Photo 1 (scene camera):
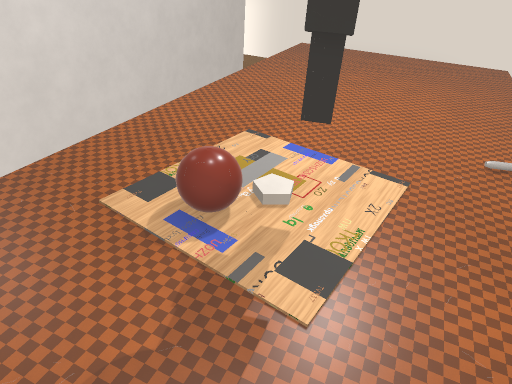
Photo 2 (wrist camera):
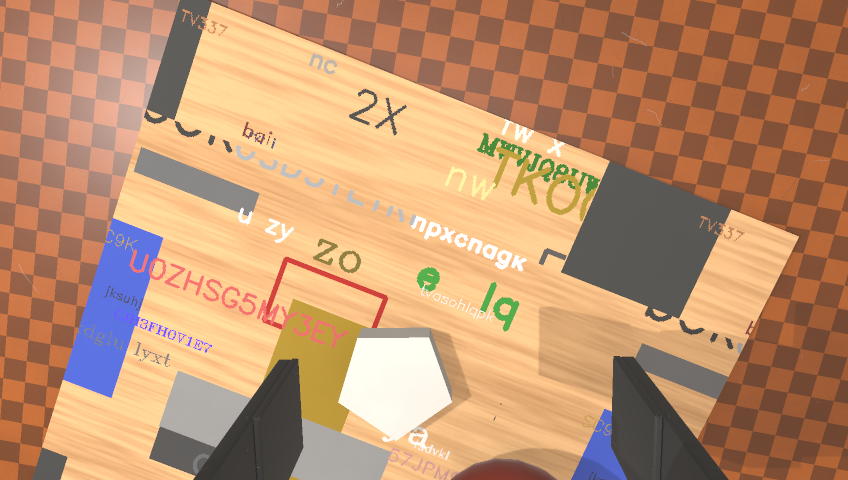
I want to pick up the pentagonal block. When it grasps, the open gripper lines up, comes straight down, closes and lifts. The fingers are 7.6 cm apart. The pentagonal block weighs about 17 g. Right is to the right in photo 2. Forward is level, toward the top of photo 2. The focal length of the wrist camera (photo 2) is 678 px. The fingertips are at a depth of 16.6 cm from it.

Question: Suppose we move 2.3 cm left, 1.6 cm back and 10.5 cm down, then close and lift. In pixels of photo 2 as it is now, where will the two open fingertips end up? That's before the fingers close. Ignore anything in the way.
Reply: [302, 334] and [491, 332]

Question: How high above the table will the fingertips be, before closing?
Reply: 0.9 cm

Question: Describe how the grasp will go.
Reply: It's held firmly, and lifts cleanly.

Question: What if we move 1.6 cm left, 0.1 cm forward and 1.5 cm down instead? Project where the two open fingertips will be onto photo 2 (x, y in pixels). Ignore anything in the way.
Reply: [253, 376] and [537, 374]

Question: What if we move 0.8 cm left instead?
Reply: [269, 402] and [578, 401]

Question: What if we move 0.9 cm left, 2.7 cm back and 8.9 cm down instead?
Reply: [330, 373] and [529, 372]
